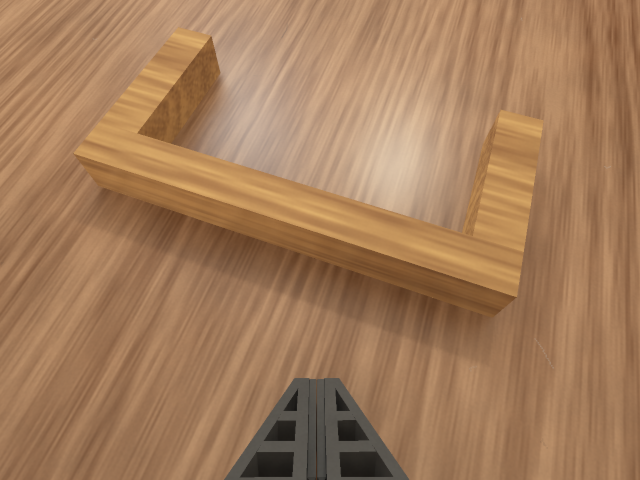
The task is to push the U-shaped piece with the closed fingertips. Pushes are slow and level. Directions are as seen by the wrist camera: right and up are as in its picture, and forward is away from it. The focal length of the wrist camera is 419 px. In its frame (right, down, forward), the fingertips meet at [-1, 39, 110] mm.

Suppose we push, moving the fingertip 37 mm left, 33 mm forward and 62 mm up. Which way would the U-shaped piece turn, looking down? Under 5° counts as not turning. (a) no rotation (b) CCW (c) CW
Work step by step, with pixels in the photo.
The push goes from [316, 387] to [208, 171].
In the photo, it goes mostly up.
The center of mass is at [302, 180]. Projected to the push's height, it's at [303, 187].
The push's line passes left of the center of mass.
Pushing up, left of the center of mass, turns it clockwise.
Answer: c
